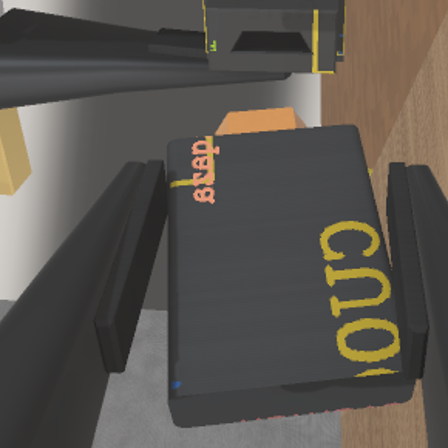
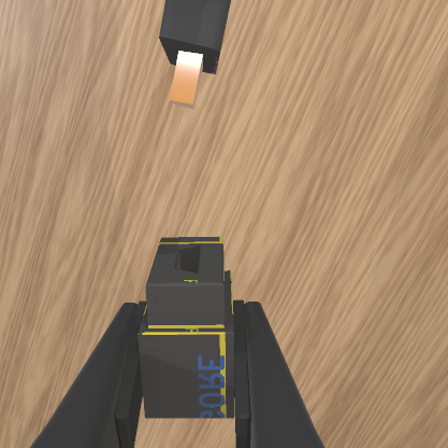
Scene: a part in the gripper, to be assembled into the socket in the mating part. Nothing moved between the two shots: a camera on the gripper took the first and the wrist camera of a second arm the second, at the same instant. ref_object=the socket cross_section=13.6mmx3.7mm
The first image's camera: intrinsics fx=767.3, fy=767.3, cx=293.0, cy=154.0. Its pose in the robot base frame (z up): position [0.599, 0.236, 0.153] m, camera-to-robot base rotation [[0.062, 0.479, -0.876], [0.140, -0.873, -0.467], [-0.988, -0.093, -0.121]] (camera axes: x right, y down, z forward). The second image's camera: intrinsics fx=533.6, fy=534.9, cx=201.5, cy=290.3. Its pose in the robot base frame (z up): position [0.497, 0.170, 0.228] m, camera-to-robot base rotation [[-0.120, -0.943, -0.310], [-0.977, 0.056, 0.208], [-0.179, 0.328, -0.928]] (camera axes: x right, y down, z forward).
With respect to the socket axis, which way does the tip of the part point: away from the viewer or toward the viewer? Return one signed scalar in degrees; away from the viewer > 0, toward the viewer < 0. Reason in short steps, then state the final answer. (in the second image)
If it were straight, the part would be seen about 85° from end-on
It's seen about 93° from end-on
Its back end leans 93 - 85 = 8° away from the viewer, so its tip points toward the viewer
Answer: -8
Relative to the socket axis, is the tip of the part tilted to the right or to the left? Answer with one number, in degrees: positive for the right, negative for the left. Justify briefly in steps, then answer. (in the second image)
Tip at [182, 104]
10 mm back along its center line: [196, 33]
If it were straight, that would be at [179, 30]
The difference has a component of 16.5 px to the right
At about 6.92 px/mm, that's 16.5 / 6.92 = 2.4 mm
Its back end leans asin(2.4 / 10) = 14° that way, so its tip points to the left
Answer: -14
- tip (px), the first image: [260, 117]
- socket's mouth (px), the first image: [271, 42]
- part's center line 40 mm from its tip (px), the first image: [290, 374]
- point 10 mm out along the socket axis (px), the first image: [267, 70]
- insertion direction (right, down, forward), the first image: [0.04, -0.56, 0.83]
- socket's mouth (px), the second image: [188, 257]
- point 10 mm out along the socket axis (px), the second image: [186, 199]
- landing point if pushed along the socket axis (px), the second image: [188, 257]
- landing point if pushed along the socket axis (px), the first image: [271, 42]
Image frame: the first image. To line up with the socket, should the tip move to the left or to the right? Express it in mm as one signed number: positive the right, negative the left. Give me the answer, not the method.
0.0
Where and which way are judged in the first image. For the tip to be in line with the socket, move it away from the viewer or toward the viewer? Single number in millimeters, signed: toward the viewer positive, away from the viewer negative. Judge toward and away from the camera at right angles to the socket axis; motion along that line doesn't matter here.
0.0
